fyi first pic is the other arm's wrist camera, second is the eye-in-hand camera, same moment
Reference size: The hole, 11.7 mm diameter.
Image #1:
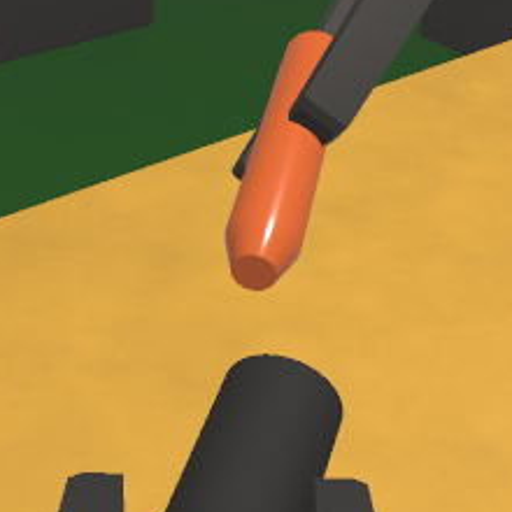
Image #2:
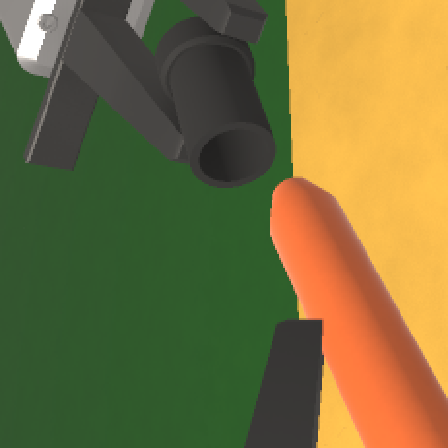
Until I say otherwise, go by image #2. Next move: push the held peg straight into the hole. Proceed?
Not yet. Tilt the held peg's back end 4° left and 5° away from the camera, pivoting on its tip. Shift the held peg 7 mm left and 7 mm away from the camera. Then push it straight in.

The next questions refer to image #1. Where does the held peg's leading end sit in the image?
[253, 273]

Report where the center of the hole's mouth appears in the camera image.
[282, 400]

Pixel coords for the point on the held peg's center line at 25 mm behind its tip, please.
[285, 164]

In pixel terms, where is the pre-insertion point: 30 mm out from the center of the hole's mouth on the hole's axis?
[342, 242]

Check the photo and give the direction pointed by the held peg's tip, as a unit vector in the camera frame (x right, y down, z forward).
[-0.17, 0.58, -0.80]

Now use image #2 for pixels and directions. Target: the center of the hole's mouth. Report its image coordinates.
[234, 156]

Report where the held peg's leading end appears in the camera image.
[292, 194]

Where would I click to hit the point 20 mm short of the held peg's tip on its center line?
[335, 280]

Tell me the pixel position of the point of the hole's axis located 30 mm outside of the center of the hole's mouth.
[273, 285]

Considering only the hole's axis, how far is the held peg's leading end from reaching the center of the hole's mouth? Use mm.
21 mm

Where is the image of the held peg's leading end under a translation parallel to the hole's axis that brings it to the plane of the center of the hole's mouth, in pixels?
[263, 112]

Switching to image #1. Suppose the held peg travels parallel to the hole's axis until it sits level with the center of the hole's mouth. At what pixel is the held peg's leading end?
[202, 383]
